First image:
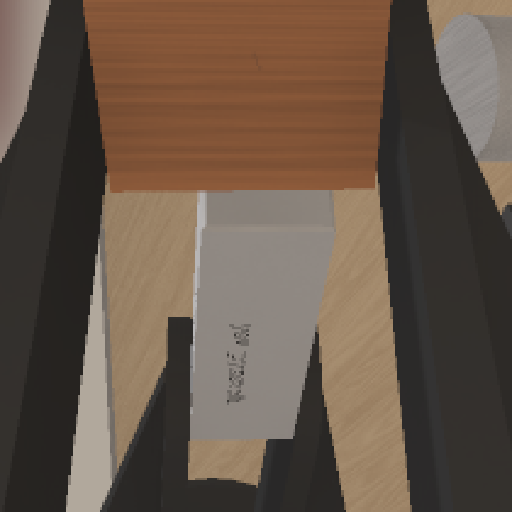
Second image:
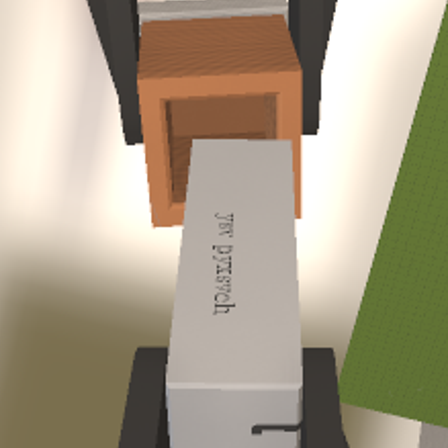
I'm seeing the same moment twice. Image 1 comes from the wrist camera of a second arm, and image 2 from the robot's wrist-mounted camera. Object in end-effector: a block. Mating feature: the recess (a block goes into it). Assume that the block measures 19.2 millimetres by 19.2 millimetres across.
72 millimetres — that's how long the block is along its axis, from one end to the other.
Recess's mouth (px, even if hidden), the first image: (244, 95)
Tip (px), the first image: (267, 173)
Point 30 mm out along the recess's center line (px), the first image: (247, 230)
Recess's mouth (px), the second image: (223, 152)
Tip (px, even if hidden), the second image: (242, 181)
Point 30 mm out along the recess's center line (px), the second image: (230, 217)
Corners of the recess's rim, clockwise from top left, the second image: (164, 102), (277, 96), (278, 199), (173, 205)
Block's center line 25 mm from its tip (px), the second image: (240, 252)
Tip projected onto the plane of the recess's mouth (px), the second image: (238, 149)
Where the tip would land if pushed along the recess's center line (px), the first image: (266, 97)
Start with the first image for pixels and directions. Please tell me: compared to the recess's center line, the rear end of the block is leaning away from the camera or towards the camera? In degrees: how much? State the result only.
5 degrees away
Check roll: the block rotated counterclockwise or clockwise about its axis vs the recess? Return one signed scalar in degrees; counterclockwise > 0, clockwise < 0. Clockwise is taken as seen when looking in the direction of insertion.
-2
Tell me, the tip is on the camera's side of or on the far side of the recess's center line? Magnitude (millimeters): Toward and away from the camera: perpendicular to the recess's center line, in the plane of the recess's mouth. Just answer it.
0.6 mm to the camera's side
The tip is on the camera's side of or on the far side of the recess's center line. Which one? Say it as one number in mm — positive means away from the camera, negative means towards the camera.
-0.6
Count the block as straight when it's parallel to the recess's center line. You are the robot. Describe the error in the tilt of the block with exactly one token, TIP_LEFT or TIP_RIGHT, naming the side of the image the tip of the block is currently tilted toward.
TIP_RIGHT
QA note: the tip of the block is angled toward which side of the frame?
Right
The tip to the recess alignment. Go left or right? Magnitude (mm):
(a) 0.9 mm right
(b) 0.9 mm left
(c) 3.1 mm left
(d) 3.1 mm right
c
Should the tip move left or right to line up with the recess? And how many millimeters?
3.1 mm left
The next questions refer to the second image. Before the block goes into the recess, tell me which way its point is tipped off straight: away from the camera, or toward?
Toward
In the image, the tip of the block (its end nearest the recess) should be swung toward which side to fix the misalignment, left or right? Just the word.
left
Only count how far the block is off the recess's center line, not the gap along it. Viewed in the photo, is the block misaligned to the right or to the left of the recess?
Right
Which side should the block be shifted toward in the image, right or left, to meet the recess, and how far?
Left, 3.1 mm
